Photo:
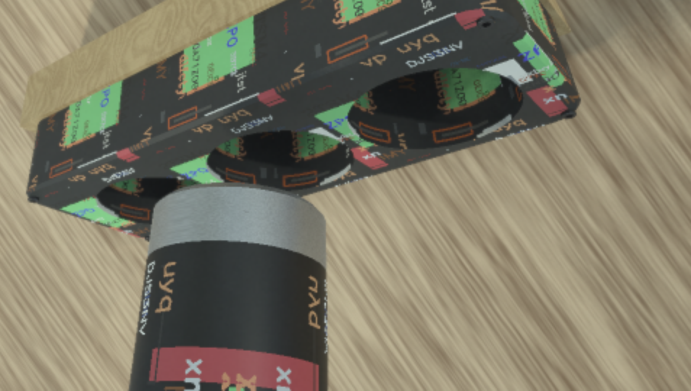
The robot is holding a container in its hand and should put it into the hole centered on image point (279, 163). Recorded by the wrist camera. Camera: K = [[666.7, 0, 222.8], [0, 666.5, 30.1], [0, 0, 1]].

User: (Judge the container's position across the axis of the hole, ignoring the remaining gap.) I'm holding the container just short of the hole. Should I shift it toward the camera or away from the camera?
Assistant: I should shift it away from the camera.
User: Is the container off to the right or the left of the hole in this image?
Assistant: The left
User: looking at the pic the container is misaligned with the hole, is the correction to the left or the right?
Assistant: to the right
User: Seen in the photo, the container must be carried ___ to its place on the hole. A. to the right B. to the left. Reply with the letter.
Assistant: A
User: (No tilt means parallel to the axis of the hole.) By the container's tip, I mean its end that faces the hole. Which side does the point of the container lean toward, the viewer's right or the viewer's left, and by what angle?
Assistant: The viewer's right, 4°
